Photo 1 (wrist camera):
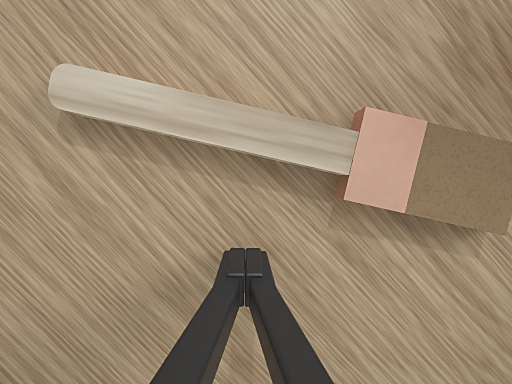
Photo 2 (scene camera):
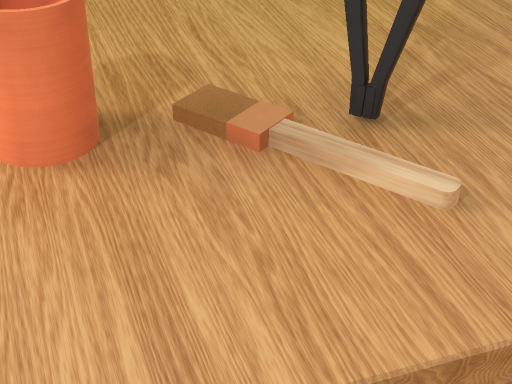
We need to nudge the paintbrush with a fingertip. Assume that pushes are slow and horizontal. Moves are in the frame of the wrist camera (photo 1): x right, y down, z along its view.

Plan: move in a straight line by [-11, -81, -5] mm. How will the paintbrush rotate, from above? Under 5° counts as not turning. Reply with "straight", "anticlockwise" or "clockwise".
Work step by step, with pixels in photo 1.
The push goes from [245, 262] to [218, 71].
In photo 1, it goes mostly up.
The center of mass is at [328, 149].
The push's line passes left of the center of mass.
Pushing up, left of the center of mass, turns it clockwise.
Answer: clockwise

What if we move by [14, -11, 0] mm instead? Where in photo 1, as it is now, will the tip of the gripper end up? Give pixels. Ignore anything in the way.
[278, 236]

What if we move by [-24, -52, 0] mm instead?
[190, 143]
